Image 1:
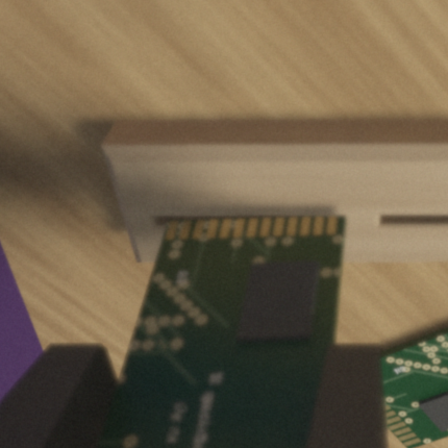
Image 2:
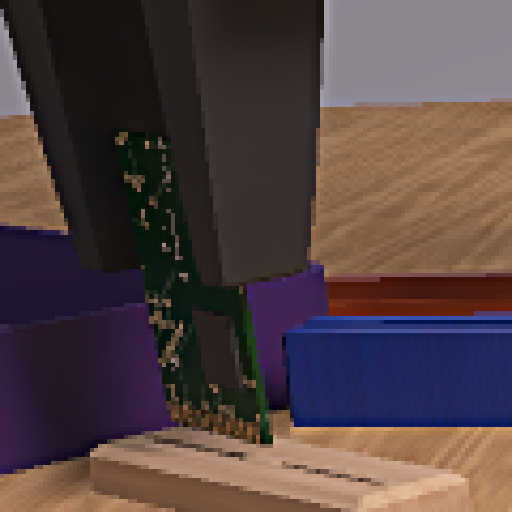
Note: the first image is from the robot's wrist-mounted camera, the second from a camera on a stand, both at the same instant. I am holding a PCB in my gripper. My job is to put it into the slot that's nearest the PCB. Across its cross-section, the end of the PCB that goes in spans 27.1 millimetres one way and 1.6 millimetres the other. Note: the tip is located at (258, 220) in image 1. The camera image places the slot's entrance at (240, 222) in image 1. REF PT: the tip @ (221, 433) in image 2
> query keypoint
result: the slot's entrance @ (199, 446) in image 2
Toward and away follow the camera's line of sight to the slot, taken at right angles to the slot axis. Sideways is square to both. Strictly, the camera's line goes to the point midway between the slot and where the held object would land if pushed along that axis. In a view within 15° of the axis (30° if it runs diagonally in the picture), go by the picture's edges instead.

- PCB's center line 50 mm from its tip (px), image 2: (168, 147)
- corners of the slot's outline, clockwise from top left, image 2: (148, 438), (157, 436), (252, 455), (243, 457)

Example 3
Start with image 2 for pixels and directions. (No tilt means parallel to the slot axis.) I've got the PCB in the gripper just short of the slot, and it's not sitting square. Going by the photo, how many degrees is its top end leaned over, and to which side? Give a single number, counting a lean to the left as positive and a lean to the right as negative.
3°
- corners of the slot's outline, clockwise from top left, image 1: (152, 217), (326, 216), (328, 226), (154, 227)
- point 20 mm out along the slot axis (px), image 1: (207, 318)

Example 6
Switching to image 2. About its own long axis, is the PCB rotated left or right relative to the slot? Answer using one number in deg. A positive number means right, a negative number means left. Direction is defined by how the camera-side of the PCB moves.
0

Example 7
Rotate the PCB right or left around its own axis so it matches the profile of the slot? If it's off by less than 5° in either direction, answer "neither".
neither
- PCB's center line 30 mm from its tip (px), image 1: (223, 394)

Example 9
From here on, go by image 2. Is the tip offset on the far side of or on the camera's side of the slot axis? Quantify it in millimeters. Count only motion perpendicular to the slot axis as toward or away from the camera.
camera's side, 2 mm

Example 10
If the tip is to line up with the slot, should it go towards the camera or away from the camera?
away
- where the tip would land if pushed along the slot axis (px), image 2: (222, 446)

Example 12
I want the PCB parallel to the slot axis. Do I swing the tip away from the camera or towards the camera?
towards

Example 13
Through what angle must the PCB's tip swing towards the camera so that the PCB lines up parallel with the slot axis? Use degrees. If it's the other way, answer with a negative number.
6
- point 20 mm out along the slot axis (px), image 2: (185, 333)
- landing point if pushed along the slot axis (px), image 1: (261, 210)

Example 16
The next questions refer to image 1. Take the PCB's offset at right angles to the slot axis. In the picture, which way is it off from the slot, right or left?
right

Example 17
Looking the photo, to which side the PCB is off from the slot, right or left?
Right

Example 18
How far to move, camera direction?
4 mm away from the camera.
